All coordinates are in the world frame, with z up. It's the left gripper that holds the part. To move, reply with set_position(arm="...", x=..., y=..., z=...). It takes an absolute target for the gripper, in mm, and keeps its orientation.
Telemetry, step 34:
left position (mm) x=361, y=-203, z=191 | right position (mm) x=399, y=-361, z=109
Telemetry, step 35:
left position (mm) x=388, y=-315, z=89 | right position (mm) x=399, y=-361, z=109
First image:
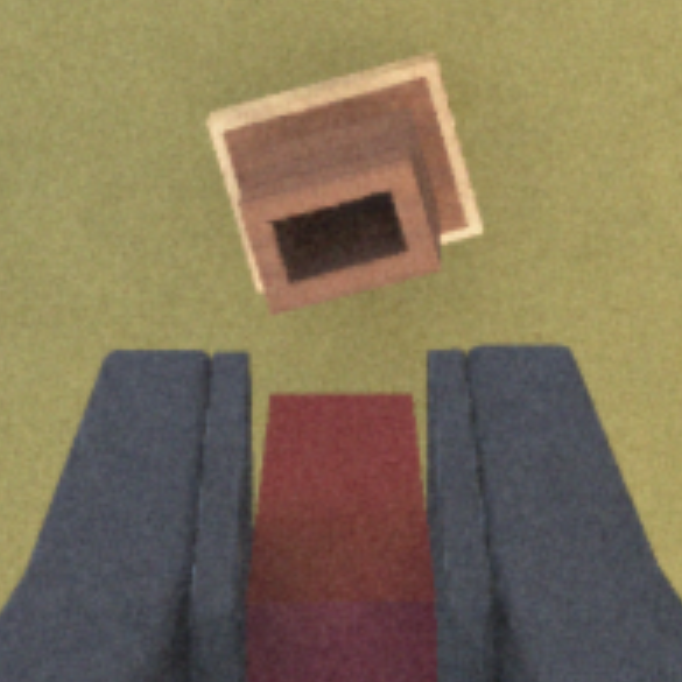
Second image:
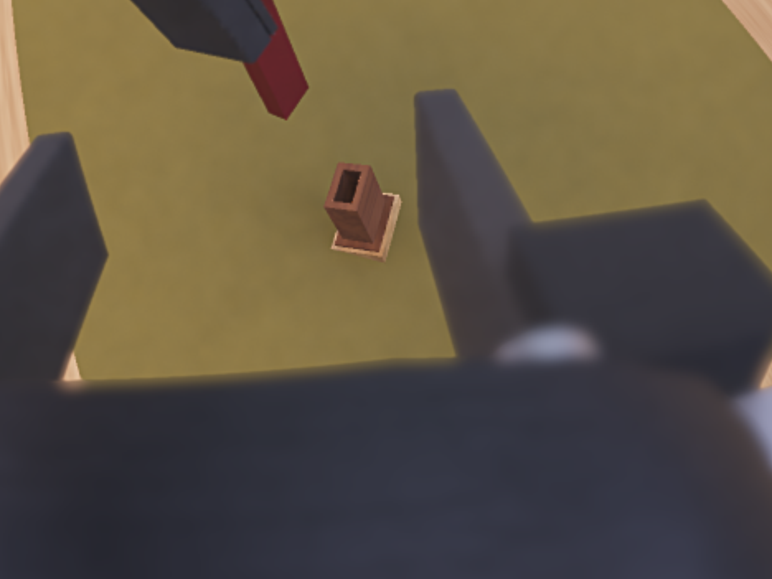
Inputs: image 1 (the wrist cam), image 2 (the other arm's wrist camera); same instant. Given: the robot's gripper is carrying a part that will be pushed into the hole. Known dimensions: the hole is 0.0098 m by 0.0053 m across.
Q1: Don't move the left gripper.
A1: set_position(arm="left", x=388, y=-315, z=89)
